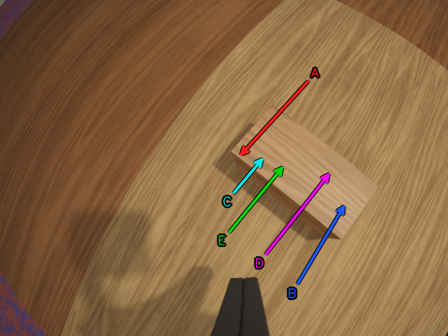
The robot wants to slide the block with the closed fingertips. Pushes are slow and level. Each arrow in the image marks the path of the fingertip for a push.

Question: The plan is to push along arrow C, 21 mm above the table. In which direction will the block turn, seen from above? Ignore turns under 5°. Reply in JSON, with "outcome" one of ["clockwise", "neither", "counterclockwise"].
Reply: {"outcome": "clockwise"}
